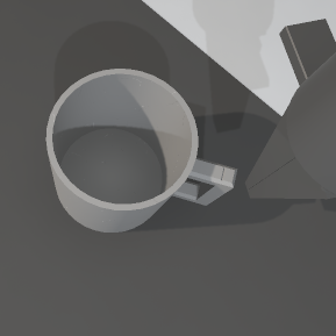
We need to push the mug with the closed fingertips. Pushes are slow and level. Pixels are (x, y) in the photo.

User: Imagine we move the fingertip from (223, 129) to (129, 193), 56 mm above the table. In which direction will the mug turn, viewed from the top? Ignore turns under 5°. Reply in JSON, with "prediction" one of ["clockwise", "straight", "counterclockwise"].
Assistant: {"prediction": "clockwise"}

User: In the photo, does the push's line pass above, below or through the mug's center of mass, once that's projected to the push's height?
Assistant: Below it

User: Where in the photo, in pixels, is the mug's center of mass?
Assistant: (122, 165)
